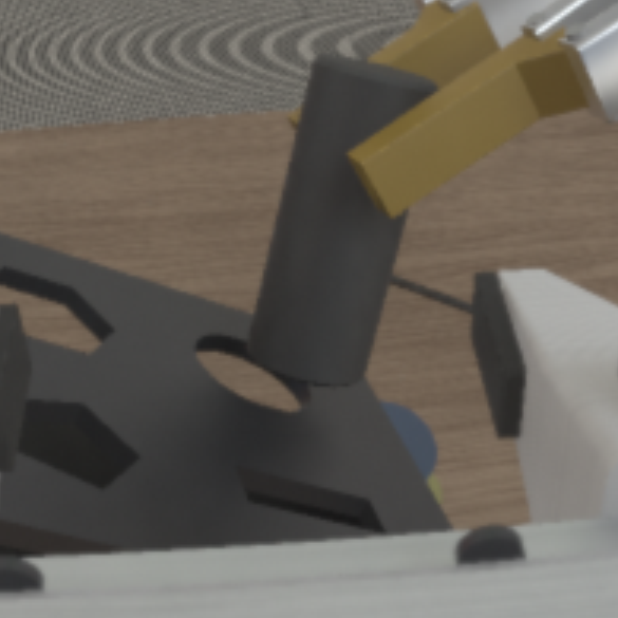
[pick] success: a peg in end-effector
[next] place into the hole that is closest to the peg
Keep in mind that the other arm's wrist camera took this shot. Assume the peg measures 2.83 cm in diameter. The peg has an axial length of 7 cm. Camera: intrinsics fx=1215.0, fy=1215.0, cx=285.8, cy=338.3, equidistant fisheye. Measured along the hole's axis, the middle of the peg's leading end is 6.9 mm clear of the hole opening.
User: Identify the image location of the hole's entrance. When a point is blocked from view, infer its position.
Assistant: (253, 371)

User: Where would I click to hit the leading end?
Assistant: (304, 364)

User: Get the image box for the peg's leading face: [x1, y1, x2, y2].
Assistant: [250, 342, 358, 387]

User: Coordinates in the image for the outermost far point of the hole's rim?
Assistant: (266, 350)

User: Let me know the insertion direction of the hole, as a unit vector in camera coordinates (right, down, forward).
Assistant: [-0.45, 0.82, 0.37]

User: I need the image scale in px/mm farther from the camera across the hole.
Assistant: 1.7

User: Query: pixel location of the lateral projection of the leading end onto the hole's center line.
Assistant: (267, 347)

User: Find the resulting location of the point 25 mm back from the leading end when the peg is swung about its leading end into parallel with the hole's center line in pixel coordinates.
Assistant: (355, 273)

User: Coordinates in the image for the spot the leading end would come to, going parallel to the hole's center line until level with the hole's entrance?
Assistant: (291, 388)

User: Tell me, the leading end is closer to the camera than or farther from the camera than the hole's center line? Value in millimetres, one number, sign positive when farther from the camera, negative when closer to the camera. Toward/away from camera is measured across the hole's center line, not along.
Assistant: 2.3

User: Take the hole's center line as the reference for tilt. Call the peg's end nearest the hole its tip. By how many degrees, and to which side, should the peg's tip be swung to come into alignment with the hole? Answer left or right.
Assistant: 14 degrees, left

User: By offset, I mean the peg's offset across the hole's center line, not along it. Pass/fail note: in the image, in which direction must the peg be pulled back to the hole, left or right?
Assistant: Left

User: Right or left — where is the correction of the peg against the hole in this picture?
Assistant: Left
